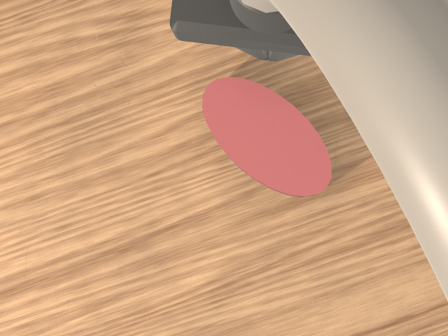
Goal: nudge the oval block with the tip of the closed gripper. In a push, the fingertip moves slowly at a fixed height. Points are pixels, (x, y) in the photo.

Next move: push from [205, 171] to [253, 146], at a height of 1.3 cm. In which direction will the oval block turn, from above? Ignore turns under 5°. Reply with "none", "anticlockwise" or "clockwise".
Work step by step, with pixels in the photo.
In the photo, it goes mostly right.
The center of mass is at [266, 138].
The push's line passes through the center of mass.
Pushing right, through the center of mass, slides it with almost no turn.
Answer: none
